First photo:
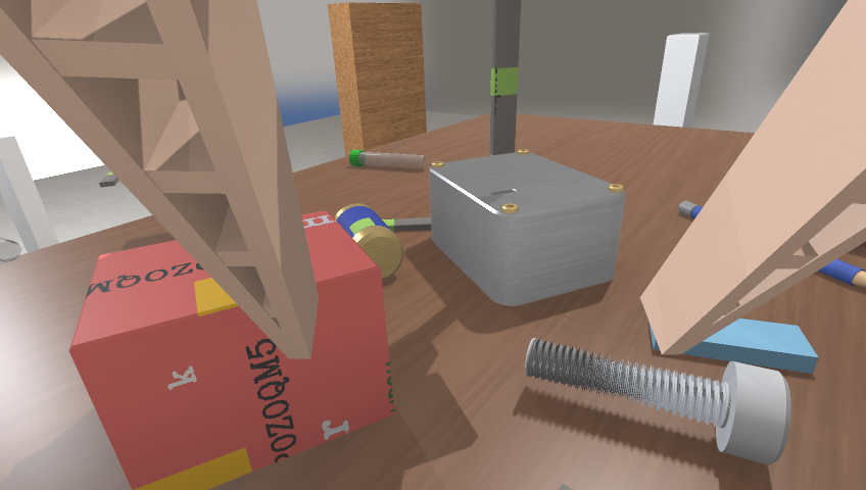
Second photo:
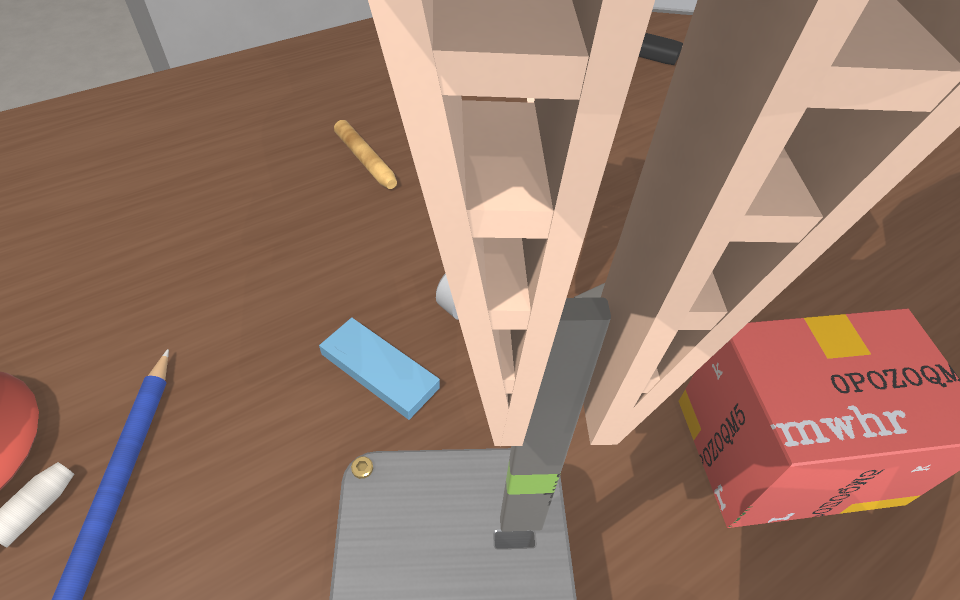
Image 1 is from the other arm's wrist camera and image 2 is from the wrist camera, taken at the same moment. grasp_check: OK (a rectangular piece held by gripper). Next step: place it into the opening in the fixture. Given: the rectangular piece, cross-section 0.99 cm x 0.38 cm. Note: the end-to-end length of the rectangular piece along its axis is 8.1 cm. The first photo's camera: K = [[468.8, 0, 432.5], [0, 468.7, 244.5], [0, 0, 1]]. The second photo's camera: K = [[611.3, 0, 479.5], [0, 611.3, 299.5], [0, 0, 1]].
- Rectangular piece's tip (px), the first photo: (502, 152)
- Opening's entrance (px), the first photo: (503, 191)
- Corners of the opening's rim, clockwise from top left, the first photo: (489, 192), (511, 188), (516, 191), (494, 195)
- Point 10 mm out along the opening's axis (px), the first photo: (503, 168)
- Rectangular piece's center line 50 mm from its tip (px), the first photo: (506, 14)
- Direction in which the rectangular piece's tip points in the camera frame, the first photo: [0.03, 0.91, 0.42]
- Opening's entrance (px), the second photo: (514, 539)
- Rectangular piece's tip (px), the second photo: (521, 522)
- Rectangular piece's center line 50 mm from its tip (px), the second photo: (545, 421)
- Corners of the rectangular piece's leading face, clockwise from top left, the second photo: (499, 515), (541, 514), (543, 530), (500, 531)
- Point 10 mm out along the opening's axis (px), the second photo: (518, 525)
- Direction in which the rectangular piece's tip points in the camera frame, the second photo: [-0.03, 0.63, 0.78]
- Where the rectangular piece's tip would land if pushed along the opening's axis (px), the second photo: (515, 544)
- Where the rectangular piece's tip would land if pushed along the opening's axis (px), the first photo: (501, 190)

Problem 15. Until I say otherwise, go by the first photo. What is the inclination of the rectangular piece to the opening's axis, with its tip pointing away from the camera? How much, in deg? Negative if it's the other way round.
0

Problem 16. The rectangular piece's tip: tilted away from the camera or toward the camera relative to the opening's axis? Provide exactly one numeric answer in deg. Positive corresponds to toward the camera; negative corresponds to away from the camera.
0

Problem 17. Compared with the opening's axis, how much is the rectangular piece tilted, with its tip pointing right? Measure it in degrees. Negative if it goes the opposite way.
0

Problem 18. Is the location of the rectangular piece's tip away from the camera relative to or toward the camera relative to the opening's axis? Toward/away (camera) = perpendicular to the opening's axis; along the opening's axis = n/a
Away

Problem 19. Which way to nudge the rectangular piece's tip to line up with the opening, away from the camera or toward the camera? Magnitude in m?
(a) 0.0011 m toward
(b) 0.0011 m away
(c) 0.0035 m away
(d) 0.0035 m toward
a

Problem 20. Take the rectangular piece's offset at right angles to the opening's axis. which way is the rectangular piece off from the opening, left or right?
left

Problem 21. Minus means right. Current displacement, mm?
0.8 mm

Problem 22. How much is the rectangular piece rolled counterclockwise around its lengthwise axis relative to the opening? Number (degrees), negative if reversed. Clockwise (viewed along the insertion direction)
0
